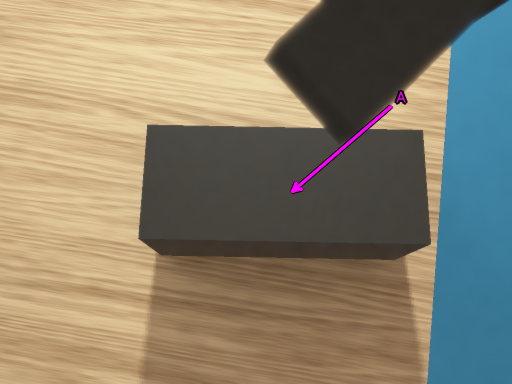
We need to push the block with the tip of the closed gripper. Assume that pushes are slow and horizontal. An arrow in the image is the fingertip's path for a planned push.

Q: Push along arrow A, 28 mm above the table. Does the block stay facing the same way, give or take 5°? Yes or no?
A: No
